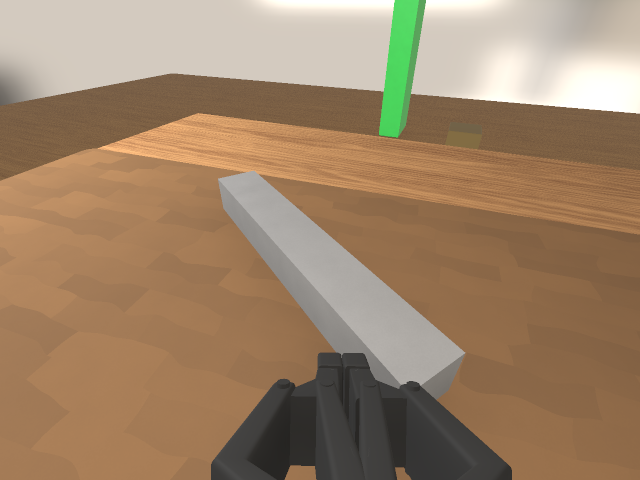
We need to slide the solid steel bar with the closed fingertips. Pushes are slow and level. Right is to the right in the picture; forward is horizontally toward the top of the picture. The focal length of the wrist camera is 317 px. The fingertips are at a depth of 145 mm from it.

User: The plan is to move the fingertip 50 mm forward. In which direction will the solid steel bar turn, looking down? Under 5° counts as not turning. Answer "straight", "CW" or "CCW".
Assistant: CCW

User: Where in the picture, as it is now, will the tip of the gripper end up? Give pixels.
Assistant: [337, 301]

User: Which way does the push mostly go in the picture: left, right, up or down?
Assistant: up

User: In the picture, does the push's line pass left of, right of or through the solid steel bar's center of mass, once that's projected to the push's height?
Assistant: Right of it

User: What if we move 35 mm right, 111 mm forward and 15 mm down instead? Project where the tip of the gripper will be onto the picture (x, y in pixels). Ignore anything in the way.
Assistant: [377, 256]
